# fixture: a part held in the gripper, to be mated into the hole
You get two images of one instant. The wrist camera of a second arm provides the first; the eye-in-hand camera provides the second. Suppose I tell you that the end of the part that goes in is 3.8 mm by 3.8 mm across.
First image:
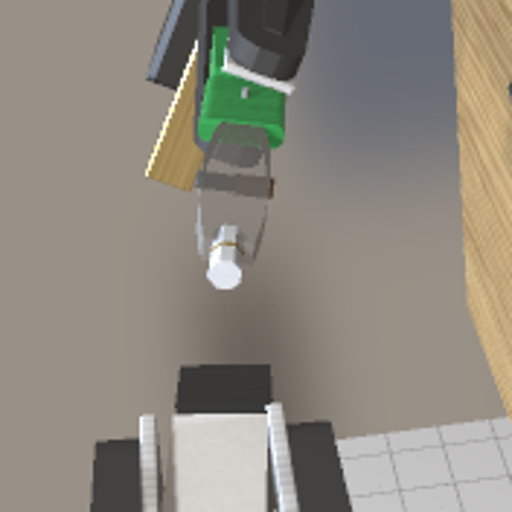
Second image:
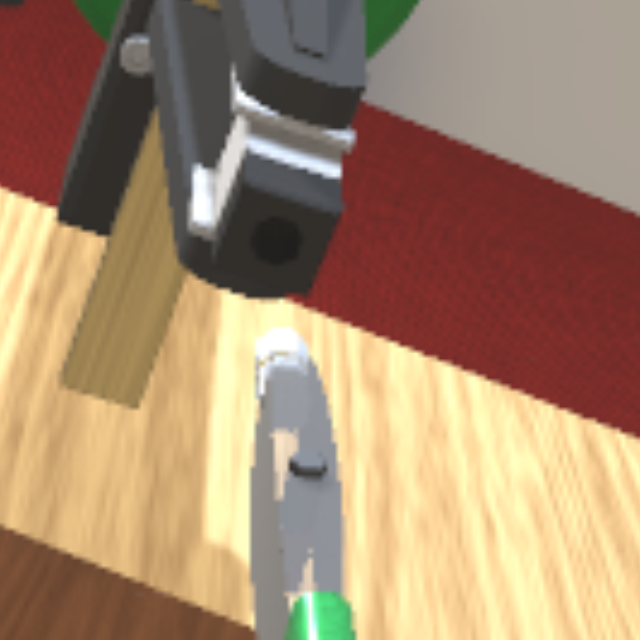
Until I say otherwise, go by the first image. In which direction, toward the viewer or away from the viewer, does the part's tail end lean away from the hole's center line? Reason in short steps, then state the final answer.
Leading end at [225, 275]
50 mm back along its center line: [244, 104]
If it were straight, that would be at [242, 88]
The difference has a component of 15.4 px away from the viewer
At about 6.03 px/mm, that's 15.4 / 6.03 = 2.6 mm
Its tail end leans asin(2.6 / 50) = 3° that way, so its leading end points toward the viewer
=> Away
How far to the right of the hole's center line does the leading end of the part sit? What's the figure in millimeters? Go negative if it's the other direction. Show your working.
Leading end at [225, 275], hole at [228, 398]
Gap along the axis ≈ 22.3 mm
Pushed straight in, it lands at [213, 398]
Its miss has a component of 14.7 px to the left
Scale that way ≈ 10.04 px/mm
Offset = 14.7 / 10.04 = 1.5 mm
=> -1.5
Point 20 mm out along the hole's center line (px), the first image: [237, 286]
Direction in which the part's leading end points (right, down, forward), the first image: [-0.06, 0.37, -0.93]
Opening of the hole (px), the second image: [276, 240]
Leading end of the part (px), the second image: [280, 350]
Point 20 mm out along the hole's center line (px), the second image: [274, 352]
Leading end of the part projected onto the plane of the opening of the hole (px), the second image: [282, 226]
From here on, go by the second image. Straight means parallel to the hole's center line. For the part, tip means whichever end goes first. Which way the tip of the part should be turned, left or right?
It should be turned to the right.
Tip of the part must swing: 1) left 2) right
2
